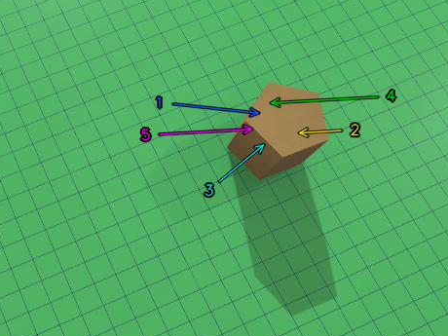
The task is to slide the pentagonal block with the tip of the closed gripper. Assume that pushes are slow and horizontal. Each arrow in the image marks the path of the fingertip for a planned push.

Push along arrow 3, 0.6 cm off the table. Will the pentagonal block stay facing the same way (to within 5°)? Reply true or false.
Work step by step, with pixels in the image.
The push goes from (219, 181) to (263, 145).
In the image, it goes mostly right.
The center of mass is at (276, 132). Projected to the push's height, it's at (269, 140).
The push's line passes through the center of mass.
Pushing right, through the center of mass, slides it with almost no turn.
Answer: true
